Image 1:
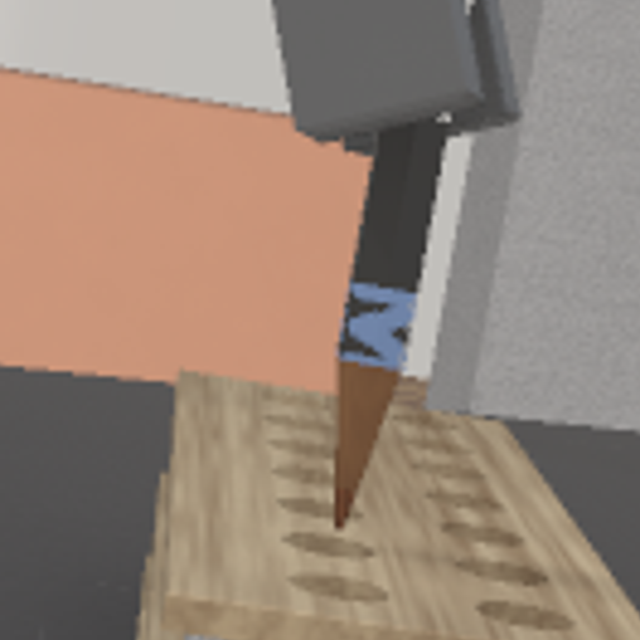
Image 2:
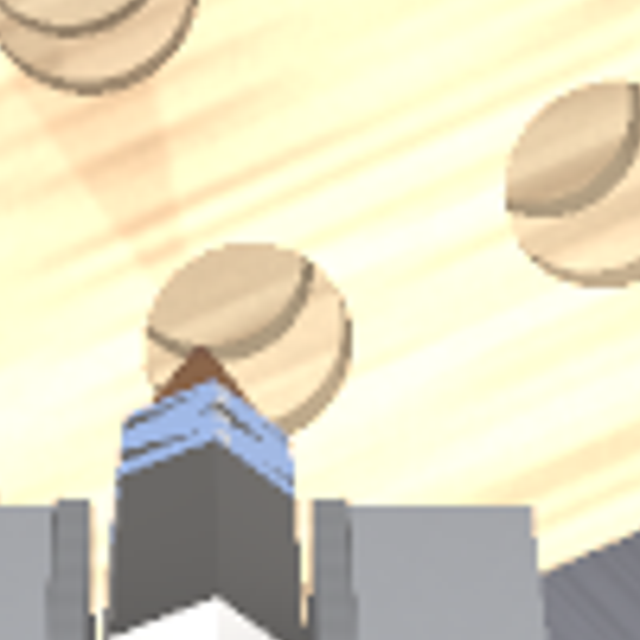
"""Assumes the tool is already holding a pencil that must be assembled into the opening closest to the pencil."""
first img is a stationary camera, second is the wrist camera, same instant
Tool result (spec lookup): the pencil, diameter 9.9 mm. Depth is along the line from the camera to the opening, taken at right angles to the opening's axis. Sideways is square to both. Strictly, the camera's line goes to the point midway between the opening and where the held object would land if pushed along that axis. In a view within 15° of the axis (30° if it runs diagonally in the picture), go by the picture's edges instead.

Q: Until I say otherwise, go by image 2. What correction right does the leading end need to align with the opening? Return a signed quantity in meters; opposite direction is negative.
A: 0.0027

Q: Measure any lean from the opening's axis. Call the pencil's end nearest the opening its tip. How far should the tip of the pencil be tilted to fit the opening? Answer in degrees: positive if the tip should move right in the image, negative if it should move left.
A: -6°

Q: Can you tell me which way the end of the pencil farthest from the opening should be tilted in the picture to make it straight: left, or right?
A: Right
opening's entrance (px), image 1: [329, 545]
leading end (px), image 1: [339, 530]
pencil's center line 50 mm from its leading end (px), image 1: [410, 142]
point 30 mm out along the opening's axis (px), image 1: [370, 311]
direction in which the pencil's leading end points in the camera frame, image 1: [-0.18, 0.98, -0.01]
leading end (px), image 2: [201, 353]
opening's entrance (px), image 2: [248, 345]
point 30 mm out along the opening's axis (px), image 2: [312, 500]
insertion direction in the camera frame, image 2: [-0.09, -0.33, 0.94]
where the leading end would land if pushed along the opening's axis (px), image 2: [198, 346]
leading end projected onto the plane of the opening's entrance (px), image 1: [336, 542]

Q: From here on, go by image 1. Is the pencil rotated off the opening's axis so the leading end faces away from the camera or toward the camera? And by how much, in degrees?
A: toward, 6°

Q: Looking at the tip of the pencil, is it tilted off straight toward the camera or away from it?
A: Toward
